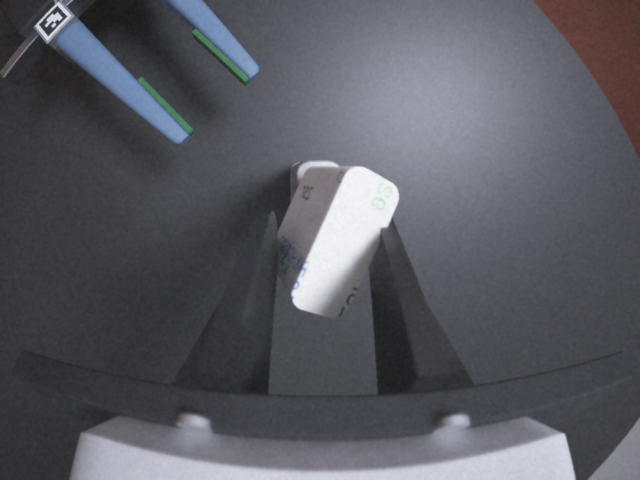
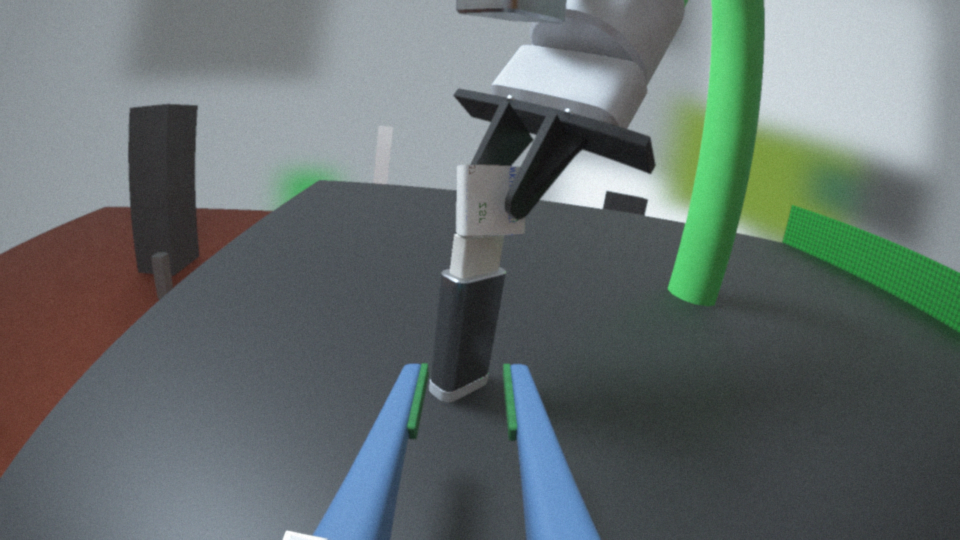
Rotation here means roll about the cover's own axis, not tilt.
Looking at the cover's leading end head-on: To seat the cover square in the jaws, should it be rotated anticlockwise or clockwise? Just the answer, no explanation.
Clockwise

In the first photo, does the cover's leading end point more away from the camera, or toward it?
Away
